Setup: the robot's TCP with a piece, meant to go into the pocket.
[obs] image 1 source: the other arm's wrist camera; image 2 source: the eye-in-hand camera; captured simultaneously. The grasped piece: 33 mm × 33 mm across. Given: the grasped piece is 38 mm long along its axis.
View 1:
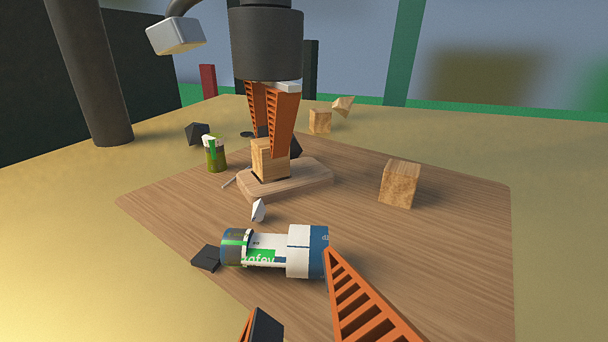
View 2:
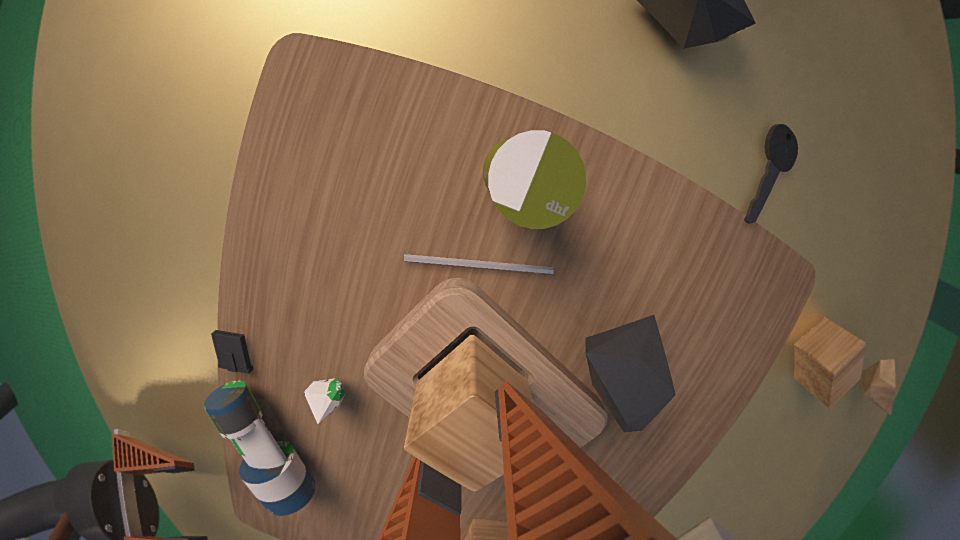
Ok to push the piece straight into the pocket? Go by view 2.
Yes. It's lined up and straight, so guide it straight in.
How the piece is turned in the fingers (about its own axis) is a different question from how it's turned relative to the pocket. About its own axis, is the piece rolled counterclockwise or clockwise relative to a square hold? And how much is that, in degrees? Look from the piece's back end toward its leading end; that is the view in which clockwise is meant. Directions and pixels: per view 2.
0°
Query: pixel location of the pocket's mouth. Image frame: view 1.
(271, 174)
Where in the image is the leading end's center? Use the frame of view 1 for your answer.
(271, 172)
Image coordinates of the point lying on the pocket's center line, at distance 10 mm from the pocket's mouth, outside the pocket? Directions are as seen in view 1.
(270, 166)
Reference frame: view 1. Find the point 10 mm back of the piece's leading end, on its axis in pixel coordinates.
(270, 164)
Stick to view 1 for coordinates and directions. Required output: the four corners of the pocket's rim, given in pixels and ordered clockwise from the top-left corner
(252, 171), (278, 165), (290, 177), (262, 184)
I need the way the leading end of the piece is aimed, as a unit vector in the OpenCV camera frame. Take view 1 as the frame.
[-0.03, 0.89, 0.45]
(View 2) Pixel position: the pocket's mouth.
(473, 380)
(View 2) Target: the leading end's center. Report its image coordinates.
(472, 383)
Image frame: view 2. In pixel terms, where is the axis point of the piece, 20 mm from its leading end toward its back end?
(473, 415)
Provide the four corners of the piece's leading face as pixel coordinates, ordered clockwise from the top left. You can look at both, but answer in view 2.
(415, 383), (472, 332), (529, 382), (473, 425)
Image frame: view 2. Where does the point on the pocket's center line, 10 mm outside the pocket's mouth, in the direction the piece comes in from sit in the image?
(473, 395)
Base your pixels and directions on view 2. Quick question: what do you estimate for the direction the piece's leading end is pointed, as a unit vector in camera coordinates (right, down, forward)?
[-0.03, -0.31, 0.95]
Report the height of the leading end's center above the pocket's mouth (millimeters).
1.9
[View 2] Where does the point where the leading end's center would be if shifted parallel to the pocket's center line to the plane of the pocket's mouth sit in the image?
(472, 380)
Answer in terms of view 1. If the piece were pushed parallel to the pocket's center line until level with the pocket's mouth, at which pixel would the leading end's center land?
(271, 174)
